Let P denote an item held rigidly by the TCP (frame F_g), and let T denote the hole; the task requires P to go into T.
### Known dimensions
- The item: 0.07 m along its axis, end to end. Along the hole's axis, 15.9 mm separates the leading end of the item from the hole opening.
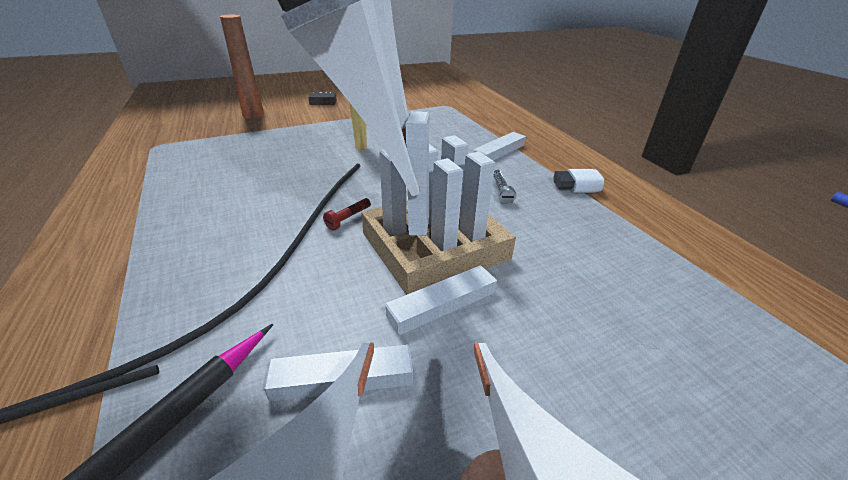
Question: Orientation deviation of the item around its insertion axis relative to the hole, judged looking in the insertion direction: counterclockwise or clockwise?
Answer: clockwise
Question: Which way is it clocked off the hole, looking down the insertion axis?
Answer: Clockwise
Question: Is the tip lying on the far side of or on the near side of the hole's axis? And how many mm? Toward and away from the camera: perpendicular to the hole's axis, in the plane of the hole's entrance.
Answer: near side, 3.0 mm
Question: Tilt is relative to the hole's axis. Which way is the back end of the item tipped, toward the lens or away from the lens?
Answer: Away from the lens
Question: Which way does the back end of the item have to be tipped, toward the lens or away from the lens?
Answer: Toward the lens
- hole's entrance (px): (413, 246)
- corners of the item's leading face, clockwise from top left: (413, 222), (427, 222), (424, 236), (410, 235)
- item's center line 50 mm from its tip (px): (418, 152)
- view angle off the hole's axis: 53 deg
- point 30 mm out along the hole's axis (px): (413, 206)
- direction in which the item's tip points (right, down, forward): [0.00, 0.82, 0.57]
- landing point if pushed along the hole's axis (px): (418, 249)
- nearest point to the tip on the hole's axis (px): (413, 226)
